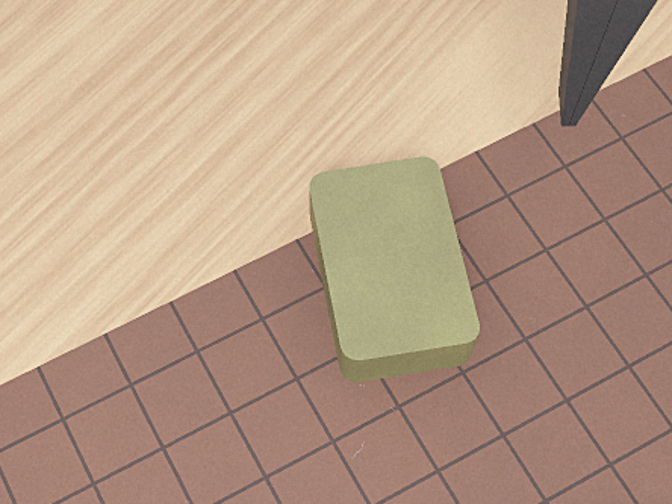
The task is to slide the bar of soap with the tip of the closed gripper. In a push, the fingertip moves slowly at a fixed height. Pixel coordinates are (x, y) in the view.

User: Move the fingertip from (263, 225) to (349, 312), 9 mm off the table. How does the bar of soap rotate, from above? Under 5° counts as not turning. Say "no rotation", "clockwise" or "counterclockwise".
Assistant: counterclockwise
